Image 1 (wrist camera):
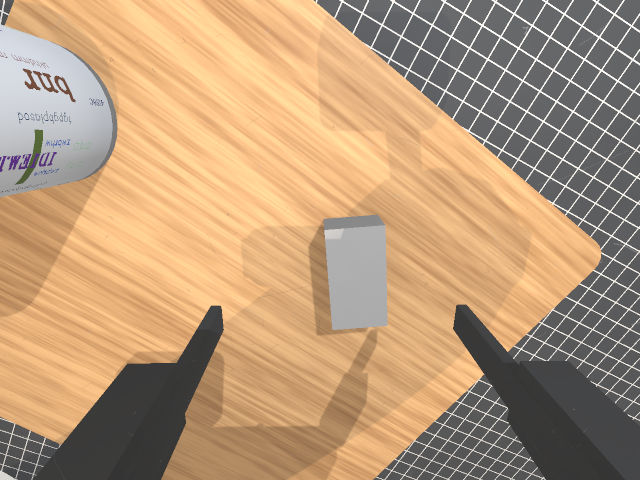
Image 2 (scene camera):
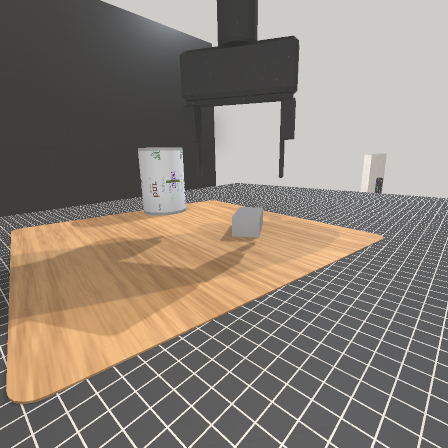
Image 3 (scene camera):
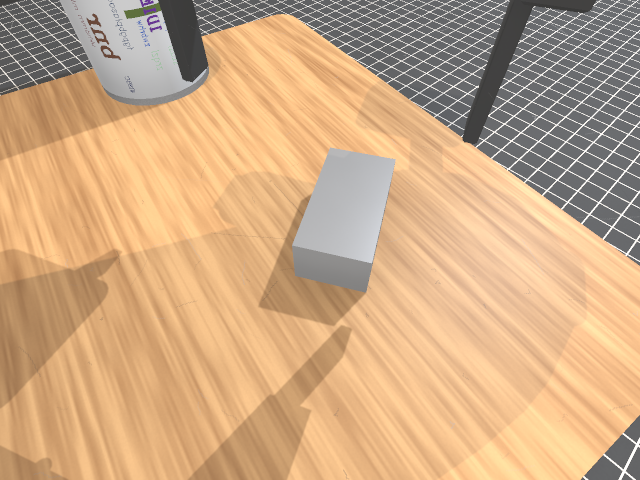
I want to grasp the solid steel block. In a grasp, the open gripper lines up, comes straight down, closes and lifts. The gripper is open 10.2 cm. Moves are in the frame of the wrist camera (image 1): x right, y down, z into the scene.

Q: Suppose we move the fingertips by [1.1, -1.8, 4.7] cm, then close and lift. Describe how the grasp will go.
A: It's held firmly, and lifts cleanly.
